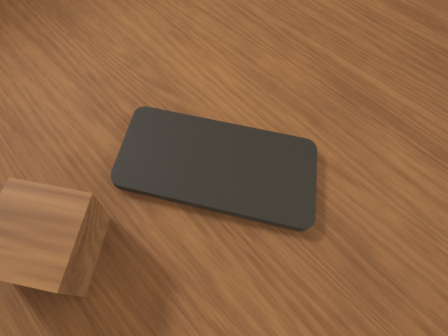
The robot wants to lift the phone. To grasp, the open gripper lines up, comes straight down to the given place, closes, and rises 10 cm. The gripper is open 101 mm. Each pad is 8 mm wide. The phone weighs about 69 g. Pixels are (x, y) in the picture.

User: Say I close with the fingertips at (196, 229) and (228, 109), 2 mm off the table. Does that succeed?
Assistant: Yes.
